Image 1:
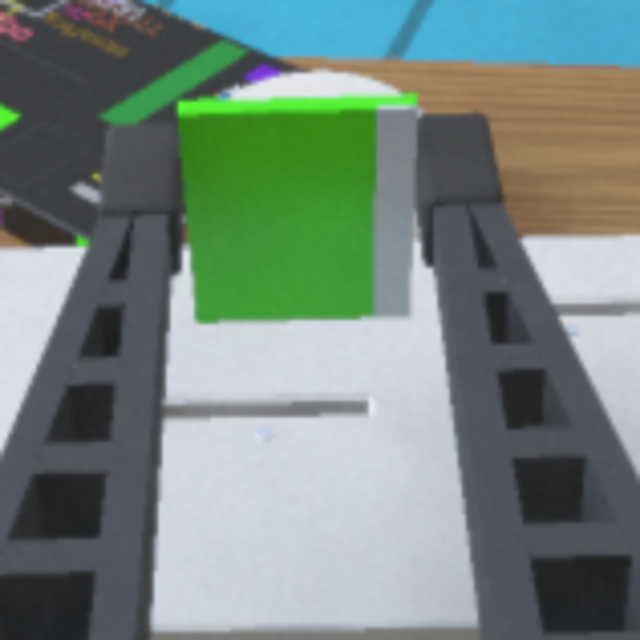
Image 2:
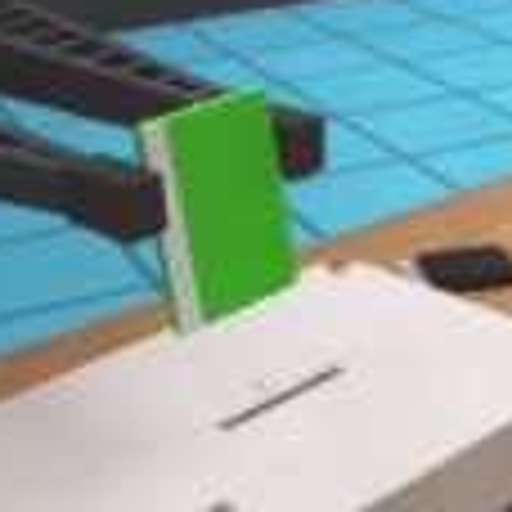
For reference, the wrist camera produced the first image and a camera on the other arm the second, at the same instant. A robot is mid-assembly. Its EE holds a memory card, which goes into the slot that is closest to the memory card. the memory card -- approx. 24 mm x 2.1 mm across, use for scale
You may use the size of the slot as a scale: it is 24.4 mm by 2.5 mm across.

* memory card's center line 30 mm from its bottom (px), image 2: (203, 118)
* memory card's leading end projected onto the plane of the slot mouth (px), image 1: (306, 420)
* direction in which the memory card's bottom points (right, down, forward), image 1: [0.02, 0.75, 0.66]
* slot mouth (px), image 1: (264, 405)
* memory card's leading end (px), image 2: (238, 308)
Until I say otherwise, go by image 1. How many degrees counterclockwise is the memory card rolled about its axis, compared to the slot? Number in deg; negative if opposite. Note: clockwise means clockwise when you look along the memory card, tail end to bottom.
+1
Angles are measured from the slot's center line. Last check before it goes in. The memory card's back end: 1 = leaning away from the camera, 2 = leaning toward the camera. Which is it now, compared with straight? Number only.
2
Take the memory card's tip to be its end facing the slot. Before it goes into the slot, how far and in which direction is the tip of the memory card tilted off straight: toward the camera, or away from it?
8° away from the camera
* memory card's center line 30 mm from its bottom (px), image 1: (297, 117)
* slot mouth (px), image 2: (280, 395)
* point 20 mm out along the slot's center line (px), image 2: (273, 281)
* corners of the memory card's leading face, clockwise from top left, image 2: (174, 335), (290, 281), (299, 283), (183, 338)
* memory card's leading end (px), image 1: (302, 314)
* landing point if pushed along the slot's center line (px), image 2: (246, 401)
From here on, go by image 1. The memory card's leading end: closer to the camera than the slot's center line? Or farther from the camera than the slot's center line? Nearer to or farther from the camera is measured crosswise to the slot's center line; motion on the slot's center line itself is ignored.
closer
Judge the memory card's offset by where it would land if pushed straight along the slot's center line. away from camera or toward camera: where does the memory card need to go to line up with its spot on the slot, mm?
away from camera, 2.9 mm
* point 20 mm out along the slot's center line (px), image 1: (257, 274)
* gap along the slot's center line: 16.2 mm
